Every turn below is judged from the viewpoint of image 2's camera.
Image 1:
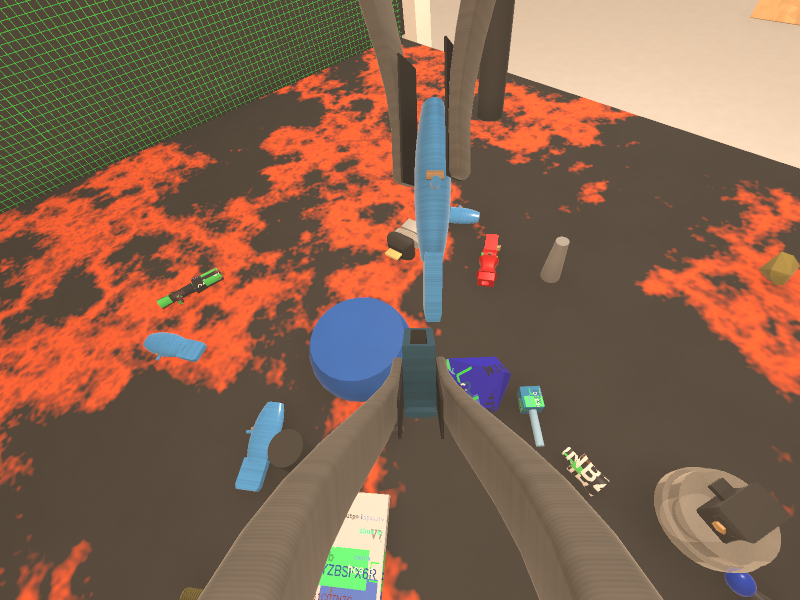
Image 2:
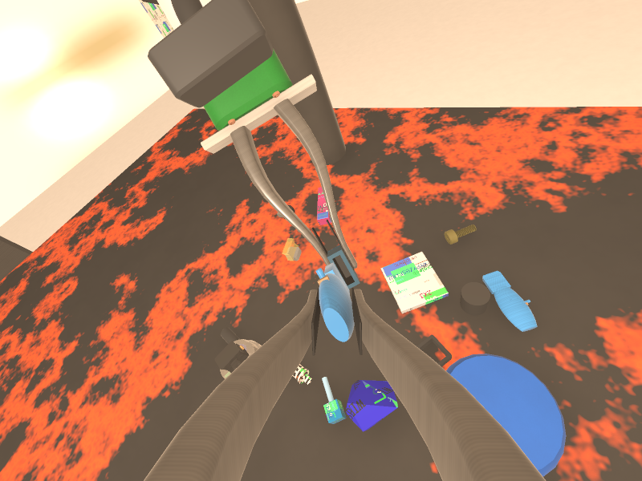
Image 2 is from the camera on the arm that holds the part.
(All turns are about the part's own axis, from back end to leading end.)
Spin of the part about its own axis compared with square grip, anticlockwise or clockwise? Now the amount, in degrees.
Anticlockwise, 28°
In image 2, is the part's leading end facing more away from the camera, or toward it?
Away
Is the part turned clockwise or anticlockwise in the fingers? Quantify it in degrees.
Anticlockwise, 28°
